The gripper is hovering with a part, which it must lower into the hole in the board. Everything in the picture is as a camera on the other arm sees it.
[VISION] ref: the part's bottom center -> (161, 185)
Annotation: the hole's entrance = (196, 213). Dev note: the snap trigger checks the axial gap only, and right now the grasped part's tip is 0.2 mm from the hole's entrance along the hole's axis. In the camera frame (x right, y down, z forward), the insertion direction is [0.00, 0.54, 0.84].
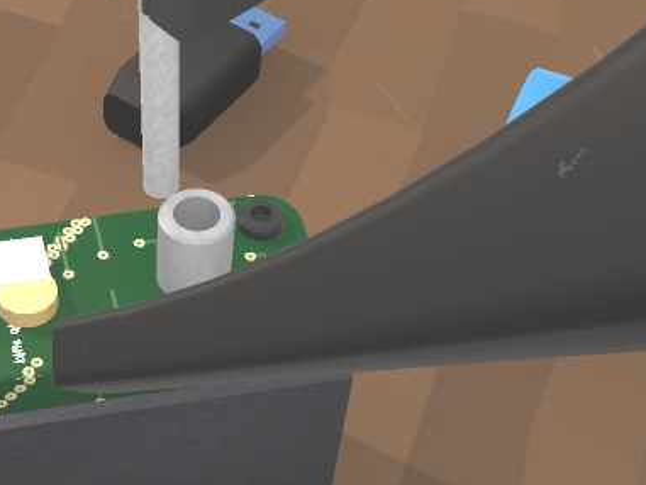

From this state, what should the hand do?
Move the part 0.4 cm to the right and 0.4 cm nearer to the camera. Then slide it straight in.
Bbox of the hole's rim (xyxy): [173, 196, 220, 231]
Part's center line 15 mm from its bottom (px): (159, 86)
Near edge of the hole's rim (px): (196, 231)
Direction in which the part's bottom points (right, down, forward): [0.04, 0.53, 0.85]
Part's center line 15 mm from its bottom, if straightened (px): (164, 85)
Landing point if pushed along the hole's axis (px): (161, 187)
